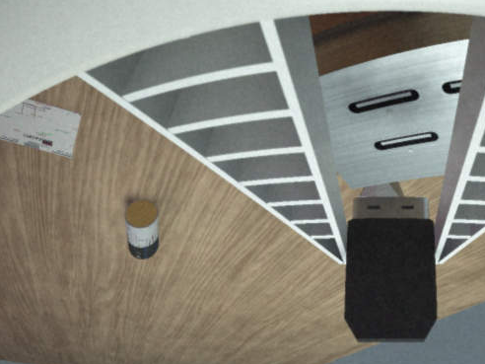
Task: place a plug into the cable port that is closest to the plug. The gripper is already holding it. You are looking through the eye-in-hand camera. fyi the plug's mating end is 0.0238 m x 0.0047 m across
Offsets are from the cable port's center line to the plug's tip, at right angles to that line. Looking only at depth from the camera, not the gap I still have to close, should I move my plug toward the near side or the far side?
Toward the far side.
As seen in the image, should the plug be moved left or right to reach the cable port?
Right
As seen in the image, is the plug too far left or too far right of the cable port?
Too far left
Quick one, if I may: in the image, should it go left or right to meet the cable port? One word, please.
right
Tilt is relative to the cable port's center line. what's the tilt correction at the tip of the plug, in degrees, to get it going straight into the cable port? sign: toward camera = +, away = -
-2°
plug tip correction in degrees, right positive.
5
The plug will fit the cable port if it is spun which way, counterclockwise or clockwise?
counterclockwise
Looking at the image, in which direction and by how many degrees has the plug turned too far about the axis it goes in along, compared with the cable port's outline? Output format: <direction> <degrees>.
clockwise 22
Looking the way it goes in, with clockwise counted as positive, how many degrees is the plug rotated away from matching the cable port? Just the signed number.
+22
